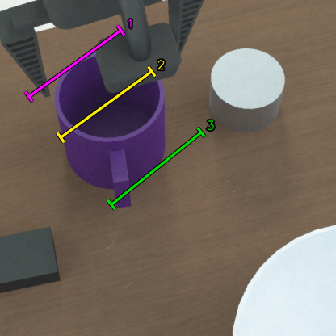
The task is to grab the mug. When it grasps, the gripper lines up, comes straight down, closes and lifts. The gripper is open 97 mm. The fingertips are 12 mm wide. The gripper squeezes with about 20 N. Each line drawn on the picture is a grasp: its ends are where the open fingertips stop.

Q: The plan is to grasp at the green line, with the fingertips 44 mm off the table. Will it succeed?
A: Yes
